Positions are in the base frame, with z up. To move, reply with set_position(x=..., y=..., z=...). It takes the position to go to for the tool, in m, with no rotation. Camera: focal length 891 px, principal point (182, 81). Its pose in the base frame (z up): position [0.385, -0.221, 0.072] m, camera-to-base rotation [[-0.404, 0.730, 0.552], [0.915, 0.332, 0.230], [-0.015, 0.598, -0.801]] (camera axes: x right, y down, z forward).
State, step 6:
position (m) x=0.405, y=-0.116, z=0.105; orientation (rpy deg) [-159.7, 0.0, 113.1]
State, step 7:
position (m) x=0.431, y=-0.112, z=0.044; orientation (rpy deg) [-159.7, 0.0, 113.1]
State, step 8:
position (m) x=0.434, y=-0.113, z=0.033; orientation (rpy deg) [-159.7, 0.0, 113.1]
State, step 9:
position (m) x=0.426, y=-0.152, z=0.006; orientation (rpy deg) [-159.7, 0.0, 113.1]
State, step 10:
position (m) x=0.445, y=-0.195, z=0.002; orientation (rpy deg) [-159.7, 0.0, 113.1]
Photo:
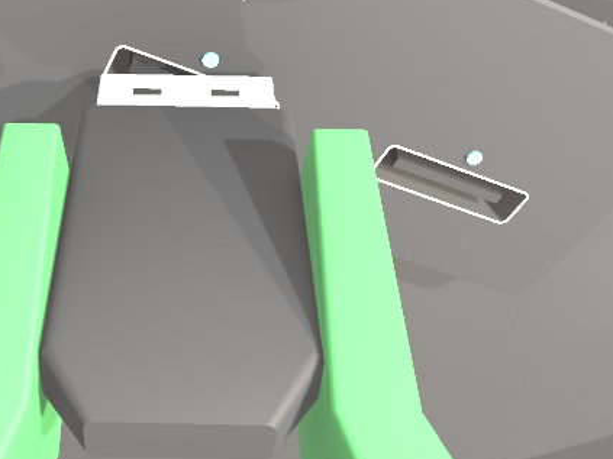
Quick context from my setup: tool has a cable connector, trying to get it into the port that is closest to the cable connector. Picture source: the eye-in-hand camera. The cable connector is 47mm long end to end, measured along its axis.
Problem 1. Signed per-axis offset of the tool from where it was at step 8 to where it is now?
x=0.011, y=-0.082, z=-0.031
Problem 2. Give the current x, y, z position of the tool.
x=0.445, y=-0.195, z=0.002
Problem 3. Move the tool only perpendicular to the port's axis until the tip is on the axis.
set_position(x=0.446, y=-0.194, z=0.002)
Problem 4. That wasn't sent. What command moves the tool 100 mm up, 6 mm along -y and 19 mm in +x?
set_position(x=0.464, y=-0.201, z=0.102)
